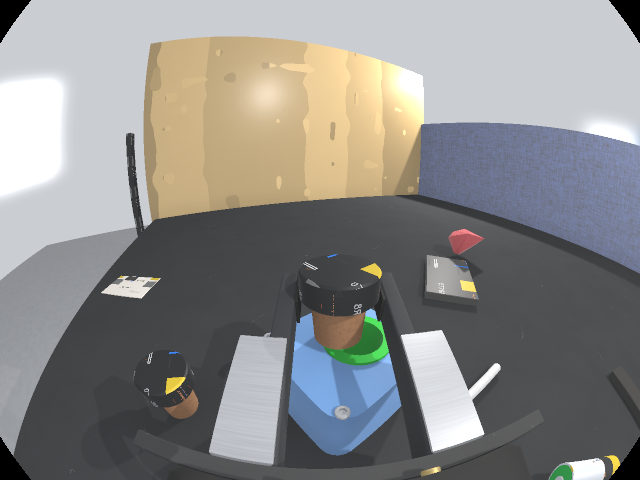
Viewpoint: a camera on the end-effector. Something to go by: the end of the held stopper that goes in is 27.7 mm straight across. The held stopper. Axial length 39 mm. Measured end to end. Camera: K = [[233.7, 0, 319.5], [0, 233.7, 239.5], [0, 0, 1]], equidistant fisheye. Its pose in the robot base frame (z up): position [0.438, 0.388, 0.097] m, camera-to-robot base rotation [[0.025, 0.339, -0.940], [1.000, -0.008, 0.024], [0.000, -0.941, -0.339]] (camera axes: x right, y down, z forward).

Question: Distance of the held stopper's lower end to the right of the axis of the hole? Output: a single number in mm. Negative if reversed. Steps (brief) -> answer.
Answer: Leading end at [338, 333], hole at [357, 336]
Gap along the axis ≈ 3.1 mm
Pushed straight in, it lands at [337, 337]
Its miss has a component of 19.6 px left
Scale that way ≈ 1.82 px/mm
Offset = 19.6 / 1.82 = 10.8 mm
So: -10.8
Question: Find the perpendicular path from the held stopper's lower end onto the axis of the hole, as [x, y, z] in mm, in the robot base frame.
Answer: [-0.2, 11.0, 0.0]
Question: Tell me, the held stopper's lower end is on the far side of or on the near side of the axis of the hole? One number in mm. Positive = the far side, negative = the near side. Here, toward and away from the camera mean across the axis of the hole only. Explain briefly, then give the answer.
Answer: Leading end at [338, 333], hole at [357, 336]
Gap along the axis ≈ 3.1 mm
Pushed straight in, it lands at [337, 337]
Its miss has a component of 2.7 px to the near side
Scale that way ≈ 1.22 px/mm
Offset = 2.7 / 1.22 = 2.2 mm
So: -2.2
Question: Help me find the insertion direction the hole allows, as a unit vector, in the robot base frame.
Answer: [0.00, 0.00, -1.00]
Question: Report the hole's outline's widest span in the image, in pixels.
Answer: 52
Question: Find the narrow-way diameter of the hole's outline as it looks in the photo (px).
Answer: 35
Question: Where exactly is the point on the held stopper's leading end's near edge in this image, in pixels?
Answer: [335, 349]
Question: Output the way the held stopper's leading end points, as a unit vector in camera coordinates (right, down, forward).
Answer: [0.01, 0.96, 0.29]
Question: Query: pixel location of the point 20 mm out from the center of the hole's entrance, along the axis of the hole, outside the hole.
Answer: [361, 307]
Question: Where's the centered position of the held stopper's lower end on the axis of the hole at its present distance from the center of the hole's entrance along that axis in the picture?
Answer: [358, 332]
